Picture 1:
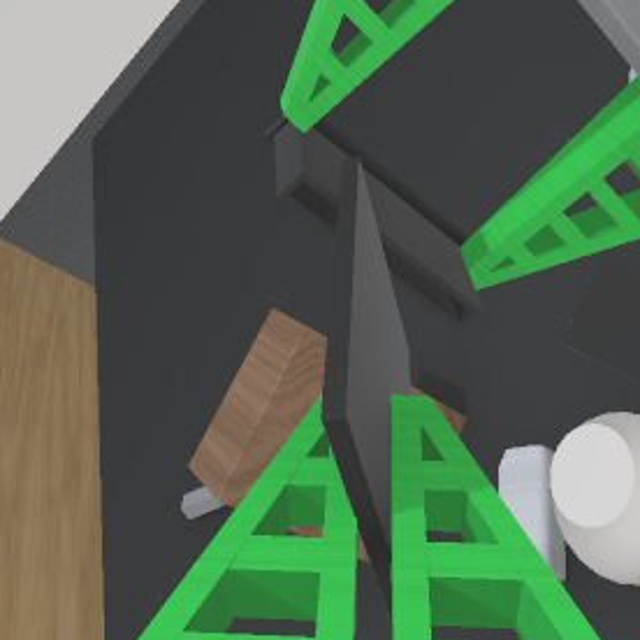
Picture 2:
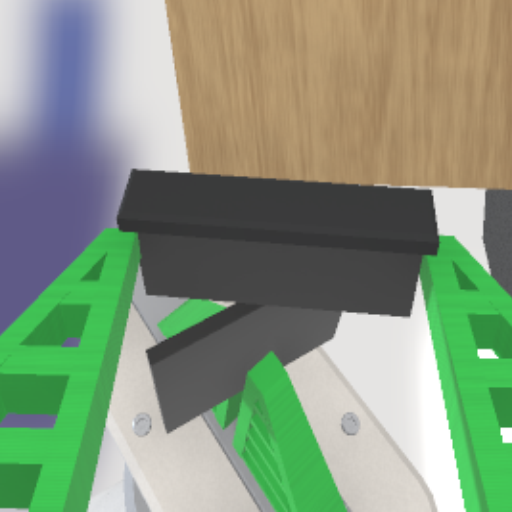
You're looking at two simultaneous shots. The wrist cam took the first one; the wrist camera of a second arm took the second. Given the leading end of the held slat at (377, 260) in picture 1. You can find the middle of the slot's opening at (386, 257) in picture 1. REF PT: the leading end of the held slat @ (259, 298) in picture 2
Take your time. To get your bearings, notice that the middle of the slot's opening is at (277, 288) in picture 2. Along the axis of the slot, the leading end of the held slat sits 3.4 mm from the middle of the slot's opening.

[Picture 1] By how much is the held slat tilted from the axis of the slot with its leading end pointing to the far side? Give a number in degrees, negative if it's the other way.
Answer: -1
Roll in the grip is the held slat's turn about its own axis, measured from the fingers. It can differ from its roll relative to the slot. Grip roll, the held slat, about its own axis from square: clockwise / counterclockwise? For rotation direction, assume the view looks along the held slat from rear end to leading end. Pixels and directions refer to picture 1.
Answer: counterclockwise
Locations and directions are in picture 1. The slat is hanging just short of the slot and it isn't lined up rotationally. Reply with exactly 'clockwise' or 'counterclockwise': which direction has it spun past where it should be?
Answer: clockwise
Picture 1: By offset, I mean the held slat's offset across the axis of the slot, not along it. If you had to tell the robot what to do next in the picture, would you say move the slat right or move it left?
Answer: I'd say move it right.
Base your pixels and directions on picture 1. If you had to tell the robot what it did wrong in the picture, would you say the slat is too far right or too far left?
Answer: I'd say it's too far left.
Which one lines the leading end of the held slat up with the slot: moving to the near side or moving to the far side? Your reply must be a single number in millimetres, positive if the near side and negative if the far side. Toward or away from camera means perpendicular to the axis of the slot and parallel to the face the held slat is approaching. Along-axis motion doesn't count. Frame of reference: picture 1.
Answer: -2.6
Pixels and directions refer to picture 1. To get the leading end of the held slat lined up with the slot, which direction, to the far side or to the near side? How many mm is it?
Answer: 2.6 mm to the far side
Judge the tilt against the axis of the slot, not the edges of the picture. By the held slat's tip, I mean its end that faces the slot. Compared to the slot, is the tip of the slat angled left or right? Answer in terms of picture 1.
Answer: Right.
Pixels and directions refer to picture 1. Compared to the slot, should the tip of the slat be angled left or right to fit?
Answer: Left.
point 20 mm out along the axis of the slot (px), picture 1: (408, 344)
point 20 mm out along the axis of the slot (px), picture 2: (277, 347)
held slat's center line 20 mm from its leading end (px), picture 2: (256, 338)
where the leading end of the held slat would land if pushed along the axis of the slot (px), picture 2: (259, 287)
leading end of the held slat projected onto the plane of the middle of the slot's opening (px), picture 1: (374, 247)
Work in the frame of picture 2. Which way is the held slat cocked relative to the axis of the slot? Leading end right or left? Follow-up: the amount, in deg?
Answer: 3 deg right
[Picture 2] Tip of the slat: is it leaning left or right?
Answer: Right.
